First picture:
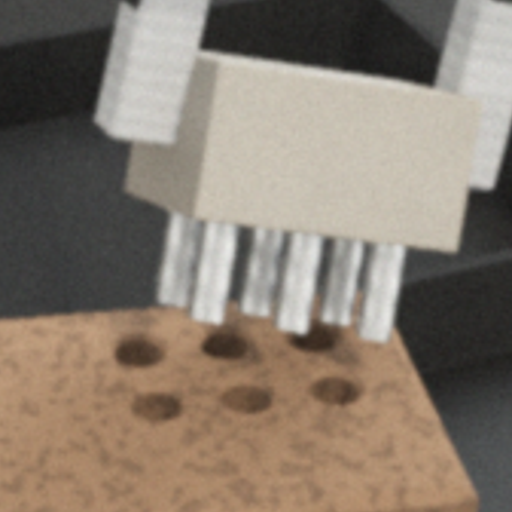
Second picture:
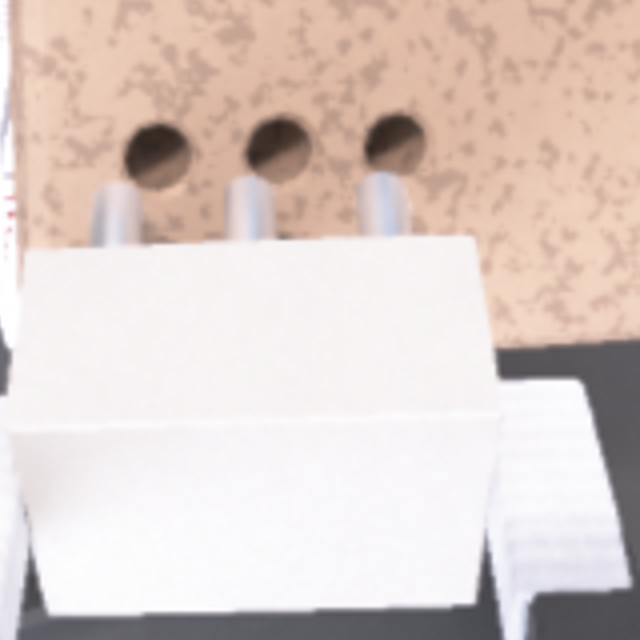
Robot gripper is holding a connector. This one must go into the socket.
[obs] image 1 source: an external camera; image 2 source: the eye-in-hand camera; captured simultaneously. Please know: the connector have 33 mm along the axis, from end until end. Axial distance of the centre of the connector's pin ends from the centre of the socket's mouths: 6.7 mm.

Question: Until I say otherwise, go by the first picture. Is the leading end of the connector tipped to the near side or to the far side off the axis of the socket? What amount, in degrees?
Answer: Near side, 27 degrees
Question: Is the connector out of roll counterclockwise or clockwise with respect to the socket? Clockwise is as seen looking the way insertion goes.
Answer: Counterclockwise
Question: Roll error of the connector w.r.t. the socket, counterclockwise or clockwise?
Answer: Counterclockwise
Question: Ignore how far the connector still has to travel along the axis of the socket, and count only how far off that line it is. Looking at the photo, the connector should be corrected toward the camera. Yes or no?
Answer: Yes
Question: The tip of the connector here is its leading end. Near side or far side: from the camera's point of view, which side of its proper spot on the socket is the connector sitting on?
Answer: Far side
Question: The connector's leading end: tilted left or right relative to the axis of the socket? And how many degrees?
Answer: Left, 5 degrees
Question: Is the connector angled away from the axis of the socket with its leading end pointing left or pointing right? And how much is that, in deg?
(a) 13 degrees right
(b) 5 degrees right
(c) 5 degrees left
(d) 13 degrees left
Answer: c
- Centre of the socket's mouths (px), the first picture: [235, 368]
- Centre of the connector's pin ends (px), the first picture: [271, 320]
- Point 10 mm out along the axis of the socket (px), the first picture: [240, 305]
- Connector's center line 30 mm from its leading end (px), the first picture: [310, 92]
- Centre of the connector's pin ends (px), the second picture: [251, 244]
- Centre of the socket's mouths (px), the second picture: [280, 212]
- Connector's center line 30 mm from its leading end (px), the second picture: [257, 496]
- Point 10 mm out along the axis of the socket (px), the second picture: [309, 243]
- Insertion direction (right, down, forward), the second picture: [-0.18, -0.44, 0.88]
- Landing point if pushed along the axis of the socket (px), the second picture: [234, 223]
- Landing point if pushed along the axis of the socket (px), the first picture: [268, 361]
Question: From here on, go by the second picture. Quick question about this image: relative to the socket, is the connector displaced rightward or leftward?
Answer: It's displaced leftward.
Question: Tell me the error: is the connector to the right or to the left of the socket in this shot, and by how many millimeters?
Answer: To the left, 4.6 millimeters
